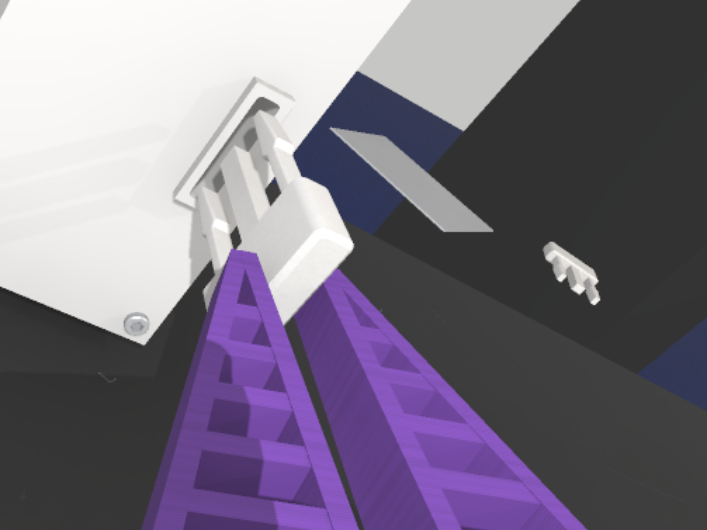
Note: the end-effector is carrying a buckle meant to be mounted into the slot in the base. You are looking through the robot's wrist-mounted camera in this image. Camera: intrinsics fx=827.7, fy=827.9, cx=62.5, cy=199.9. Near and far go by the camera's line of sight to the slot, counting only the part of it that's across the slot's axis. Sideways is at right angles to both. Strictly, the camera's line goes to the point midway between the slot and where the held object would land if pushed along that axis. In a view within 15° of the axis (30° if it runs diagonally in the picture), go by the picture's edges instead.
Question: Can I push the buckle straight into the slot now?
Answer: Yes. It's lined up and straight, so slide it straight in.
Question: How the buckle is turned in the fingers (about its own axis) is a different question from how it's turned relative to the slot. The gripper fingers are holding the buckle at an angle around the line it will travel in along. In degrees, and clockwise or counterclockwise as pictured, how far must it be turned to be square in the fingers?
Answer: 15 degrees, counterclockwise
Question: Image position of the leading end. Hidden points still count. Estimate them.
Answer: x=235, y=158
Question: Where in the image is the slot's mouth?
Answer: x=233, y=152
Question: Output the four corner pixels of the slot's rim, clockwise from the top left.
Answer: x=259, y=94, x=281, y=106, x=208, y=205, x=187, y=195
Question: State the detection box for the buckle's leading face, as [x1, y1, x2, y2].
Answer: [195, 109, 277, 203]
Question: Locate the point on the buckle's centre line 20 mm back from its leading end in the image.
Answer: x=253, y=214
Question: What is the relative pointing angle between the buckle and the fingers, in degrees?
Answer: 1
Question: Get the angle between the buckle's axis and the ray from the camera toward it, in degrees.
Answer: 32
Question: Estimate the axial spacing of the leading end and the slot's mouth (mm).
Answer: 2.5
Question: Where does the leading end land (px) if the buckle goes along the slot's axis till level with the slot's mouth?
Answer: x=233, y=152
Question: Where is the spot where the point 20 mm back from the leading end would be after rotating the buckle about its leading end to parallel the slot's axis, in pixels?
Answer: x=254, y=211
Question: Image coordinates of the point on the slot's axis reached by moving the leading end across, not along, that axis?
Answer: x=235, y=158
